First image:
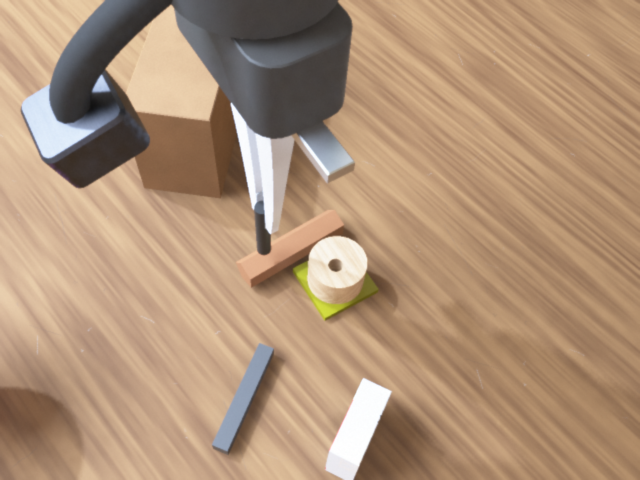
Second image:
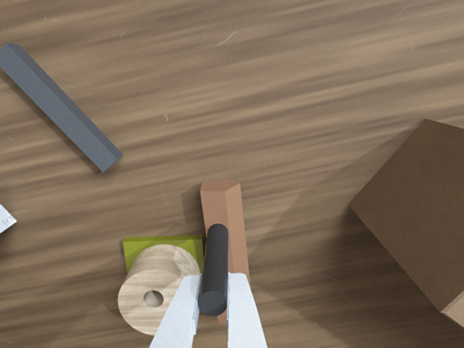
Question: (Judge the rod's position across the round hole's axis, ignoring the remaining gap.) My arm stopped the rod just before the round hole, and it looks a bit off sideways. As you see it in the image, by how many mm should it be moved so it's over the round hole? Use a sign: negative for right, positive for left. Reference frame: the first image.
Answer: -41.6 mm

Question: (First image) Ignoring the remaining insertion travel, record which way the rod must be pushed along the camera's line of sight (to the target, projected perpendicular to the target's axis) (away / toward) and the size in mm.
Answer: Toward, 8.0 mm

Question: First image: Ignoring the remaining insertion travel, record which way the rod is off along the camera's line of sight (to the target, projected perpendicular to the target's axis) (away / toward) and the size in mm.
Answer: Away, 8.0 mm
